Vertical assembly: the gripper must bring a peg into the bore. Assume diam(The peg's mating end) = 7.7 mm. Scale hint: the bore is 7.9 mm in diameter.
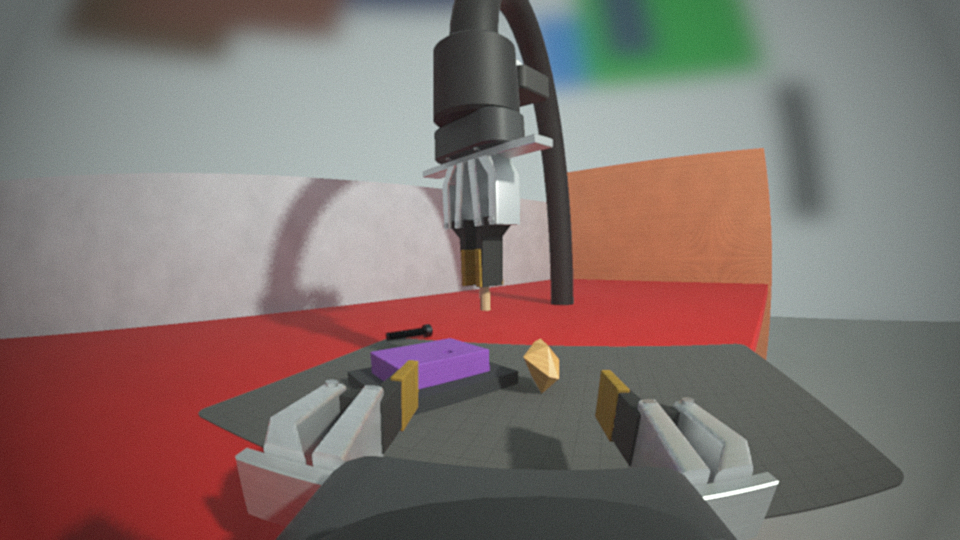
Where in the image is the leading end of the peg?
(485, 309)

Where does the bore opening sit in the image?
(447, 351)

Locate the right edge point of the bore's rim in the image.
(452, 351)

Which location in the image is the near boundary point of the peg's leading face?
(485, 310)

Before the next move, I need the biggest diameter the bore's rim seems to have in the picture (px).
11

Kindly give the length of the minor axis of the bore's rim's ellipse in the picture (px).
3

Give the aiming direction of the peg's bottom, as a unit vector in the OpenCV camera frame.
[0.03, 1.00, 0.05]

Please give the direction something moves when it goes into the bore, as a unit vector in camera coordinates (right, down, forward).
[0.03, 1.00, 0.05]

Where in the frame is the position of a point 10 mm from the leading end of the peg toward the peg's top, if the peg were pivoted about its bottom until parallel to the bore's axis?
(484, 296)

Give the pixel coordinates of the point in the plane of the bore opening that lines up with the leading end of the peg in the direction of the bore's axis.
(486, 343)

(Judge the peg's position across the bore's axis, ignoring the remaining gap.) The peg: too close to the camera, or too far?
Too far

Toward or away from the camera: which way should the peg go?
Toward the camera

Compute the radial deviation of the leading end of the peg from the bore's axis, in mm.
36.3
